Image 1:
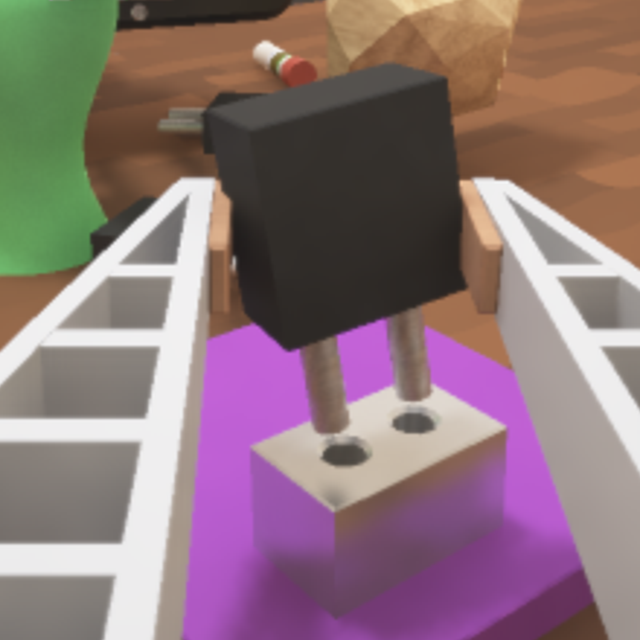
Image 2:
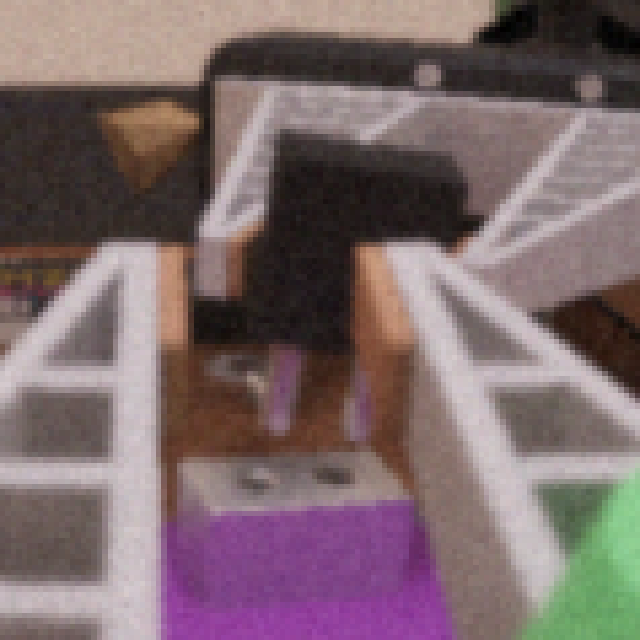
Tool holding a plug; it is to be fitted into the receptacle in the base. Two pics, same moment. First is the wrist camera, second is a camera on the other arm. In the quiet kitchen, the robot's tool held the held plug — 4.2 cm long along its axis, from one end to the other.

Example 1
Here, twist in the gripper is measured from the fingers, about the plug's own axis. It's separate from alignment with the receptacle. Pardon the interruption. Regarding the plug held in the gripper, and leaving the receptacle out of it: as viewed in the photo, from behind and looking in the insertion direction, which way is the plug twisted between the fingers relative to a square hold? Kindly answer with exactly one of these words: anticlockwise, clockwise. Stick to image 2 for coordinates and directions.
anticlockwise
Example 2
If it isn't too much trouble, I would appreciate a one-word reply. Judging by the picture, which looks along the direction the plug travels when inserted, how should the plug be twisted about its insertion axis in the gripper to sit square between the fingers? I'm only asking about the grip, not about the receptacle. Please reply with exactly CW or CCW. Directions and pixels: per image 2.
CW
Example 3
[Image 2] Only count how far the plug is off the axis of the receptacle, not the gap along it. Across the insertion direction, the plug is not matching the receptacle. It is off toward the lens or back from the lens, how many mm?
Back from the lens, 3.4 mm.
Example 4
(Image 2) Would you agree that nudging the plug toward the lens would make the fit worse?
No
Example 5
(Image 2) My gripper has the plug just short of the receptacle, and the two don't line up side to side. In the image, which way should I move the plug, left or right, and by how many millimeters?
Left, 2.3 mm
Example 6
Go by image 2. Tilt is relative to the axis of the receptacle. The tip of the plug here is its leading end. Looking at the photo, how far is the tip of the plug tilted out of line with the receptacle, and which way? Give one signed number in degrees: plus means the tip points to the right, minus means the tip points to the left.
-7°
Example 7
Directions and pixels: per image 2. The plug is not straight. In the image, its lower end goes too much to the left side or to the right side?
left
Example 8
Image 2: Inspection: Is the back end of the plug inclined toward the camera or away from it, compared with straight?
The back end is inclined 3° toward the camera.
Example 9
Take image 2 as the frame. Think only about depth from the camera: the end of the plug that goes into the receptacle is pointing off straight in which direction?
Away from the camera
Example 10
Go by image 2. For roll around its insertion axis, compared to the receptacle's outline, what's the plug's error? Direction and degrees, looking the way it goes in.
Clockwise 12°
